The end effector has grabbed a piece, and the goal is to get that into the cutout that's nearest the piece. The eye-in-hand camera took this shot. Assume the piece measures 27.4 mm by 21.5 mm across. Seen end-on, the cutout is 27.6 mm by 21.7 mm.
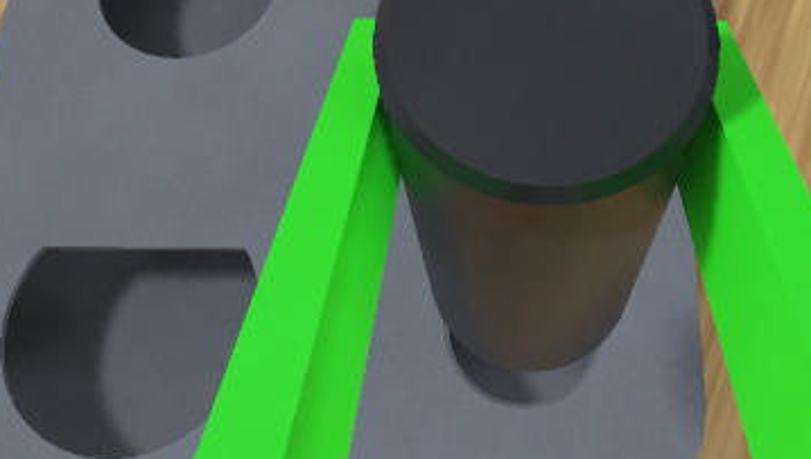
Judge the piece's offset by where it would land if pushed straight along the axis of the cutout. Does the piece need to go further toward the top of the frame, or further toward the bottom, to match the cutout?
Further toward the top
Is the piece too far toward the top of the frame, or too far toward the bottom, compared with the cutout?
Too far toward the bottom
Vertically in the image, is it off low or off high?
Low
